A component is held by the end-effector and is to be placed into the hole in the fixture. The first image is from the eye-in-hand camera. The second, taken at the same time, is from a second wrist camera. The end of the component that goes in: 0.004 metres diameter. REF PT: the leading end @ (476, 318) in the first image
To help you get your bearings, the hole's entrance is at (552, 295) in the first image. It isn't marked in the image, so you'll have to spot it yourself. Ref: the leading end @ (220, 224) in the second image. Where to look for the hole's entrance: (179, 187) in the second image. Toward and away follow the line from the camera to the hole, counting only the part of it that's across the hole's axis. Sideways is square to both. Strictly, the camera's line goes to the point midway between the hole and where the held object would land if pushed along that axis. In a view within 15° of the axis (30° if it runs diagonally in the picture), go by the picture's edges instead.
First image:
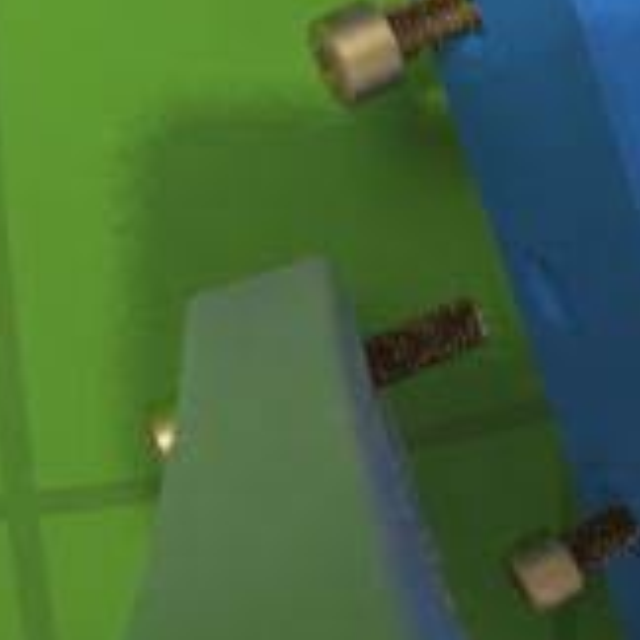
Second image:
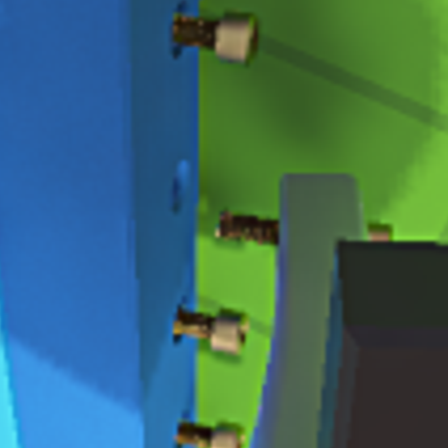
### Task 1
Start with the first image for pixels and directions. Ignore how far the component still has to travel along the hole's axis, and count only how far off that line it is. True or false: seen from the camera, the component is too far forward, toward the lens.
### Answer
True
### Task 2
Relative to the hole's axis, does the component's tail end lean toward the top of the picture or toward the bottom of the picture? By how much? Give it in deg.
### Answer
up, 3°
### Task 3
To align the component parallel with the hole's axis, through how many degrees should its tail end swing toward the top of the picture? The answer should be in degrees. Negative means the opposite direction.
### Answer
-3
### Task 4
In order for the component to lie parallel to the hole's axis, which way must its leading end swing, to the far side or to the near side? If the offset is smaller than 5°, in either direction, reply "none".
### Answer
none
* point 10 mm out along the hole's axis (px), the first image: (426, 362)
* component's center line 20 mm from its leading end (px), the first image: (190, 437)
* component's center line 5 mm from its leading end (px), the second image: (258, 229)
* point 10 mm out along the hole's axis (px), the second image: (253, 200)
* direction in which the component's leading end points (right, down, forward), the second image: [-0.98, -0.13, 0.12]
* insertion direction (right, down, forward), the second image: [-0.97, -0.16, 0.19]
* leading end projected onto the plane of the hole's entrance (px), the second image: (173, 215)
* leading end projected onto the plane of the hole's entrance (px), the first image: (559, 274)
